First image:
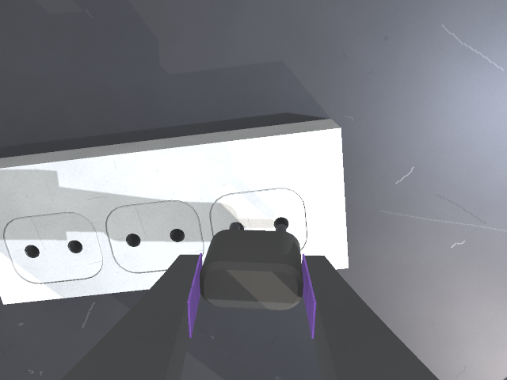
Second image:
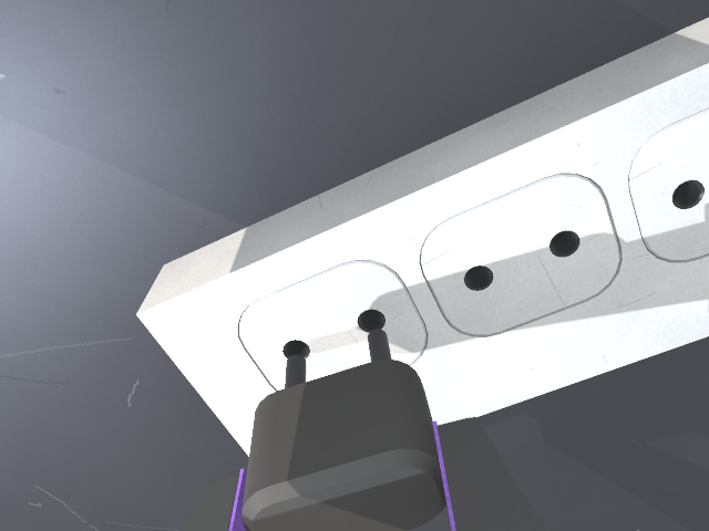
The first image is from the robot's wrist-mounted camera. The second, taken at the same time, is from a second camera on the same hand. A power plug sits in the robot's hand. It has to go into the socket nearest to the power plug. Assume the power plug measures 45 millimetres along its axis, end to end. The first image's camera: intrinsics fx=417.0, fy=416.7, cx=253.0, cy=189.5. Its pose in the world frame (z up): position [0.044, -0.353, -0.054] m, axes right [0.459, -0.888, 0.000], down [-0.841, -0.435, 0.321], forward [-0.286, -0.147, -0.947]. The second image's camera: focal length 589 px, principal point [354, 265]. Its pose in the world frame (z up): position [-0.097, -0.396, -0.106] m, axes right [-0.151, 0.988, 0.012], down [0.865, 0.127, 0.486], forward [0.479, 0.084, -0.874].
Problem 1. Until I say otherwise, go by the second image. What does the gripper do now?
Tilt the power plug's tail end 3° left and 3° away from the camera, pivoting on its tip. Turn it 7° counterclockwise, as seen from its tail end. Shift the power plug 1 mm left and 1 mm towards the camera. Then guide it straight in.
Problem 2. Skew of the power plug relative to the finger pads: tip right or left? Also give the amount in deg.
left, 4°
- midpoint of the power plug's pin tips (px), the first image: [258, 227]
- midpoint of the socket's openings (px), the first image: [258, 226]
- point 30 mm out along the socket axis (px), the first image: [259, 260]
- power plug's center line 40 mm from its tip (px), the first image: [251, 280]
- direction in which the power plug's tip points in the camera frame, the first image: [0.06, -0.35, 0.94]
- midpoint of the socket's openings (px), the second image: [333, 336]
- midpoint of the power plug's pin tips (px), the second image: [336, 348]
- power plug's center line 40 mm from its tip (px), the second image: [345, 489]
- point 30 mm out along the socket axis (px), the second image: [330, 433]
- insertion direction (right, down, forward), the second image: [-0.01, -0.49, 0.87]
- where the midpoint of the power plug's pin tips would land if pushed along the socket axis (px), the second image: [336, 339]
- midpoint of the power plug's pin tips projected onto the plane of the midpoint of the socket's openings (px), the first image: [257, 223]
